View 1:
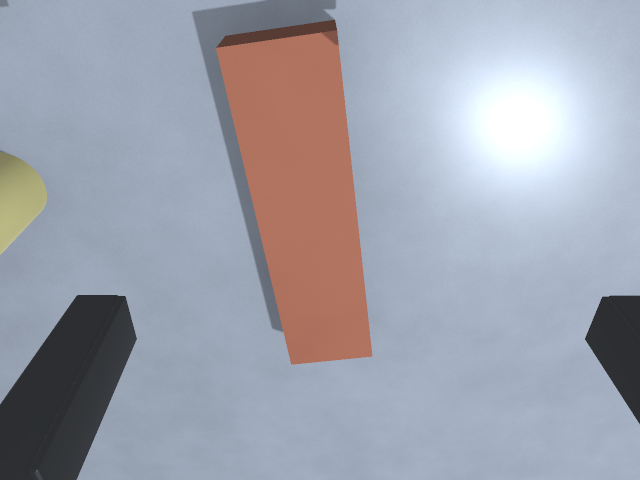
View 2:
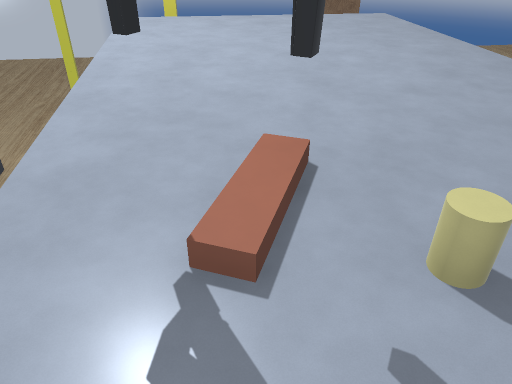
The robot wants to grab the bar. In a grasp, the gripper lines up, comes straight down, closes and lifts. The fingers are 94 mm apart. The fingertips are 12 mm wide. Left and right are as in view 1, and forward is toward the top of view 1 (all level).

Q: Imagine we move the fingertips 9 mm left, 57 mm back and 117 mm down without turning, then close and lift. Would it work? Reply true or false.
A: true

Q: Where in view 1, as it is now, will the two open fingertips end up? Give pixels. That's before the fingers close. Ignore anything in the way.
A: [215, 239] and [417, 240]
